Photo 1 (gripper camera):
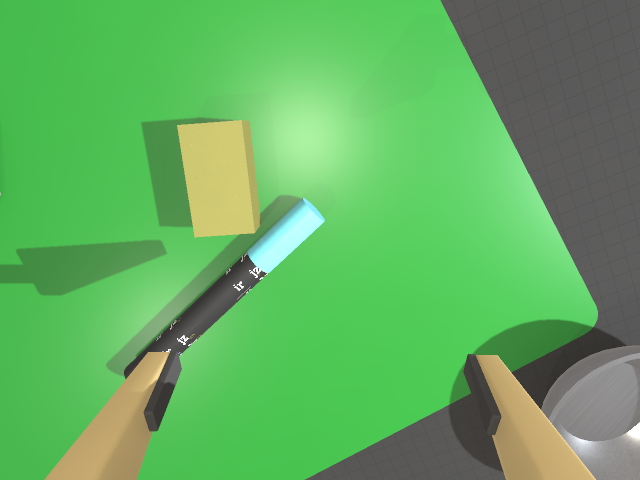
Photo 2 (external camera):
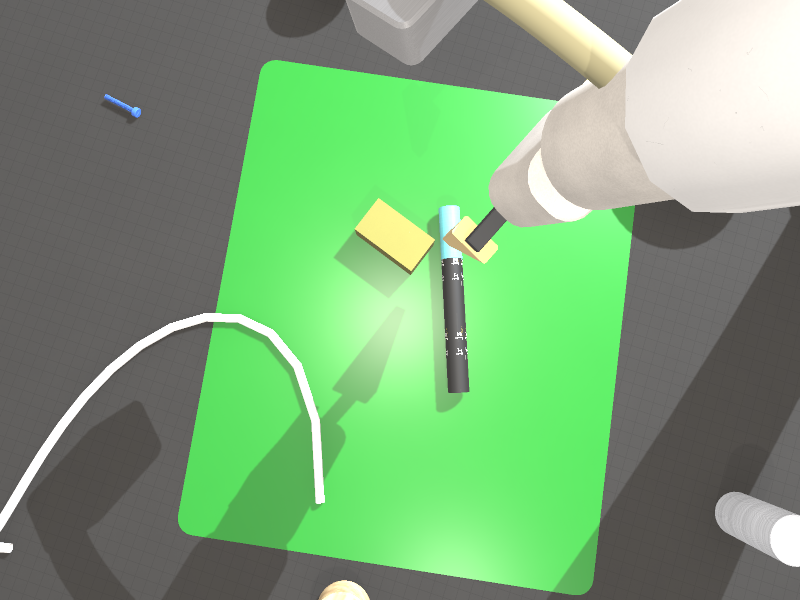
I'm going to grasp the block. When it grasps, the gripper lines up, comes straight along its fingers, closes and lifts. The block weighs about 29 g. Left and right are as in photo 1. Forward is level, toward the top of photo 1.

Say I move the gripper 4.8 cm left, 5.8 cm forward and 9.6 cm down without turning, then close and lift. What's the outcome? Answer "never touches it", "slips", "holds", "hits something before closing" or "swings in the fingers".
holds

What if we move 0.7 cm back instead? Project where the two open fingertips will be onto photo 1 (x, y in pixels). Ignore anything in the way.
(182, 381) and (462, 384)

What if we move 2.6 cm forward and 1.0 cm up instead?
(157, 283) and (487, 286)

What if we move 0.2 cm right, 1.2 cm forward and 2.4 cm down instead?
(209, 286) and (451, 288)

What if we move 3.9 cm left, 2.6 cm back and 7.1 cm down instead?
(153, 326) and (325, 328)

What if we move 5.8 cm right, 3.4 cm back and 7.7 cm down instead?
(360, 337) and (526, 339)

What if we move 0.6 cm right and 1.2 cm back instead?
(206, 397) and (483, 400)

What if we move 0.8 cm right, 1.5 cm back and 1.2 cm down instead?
(221, 381) and (472, 383)

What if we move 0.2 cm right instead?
(186, 359) and (471, 362)
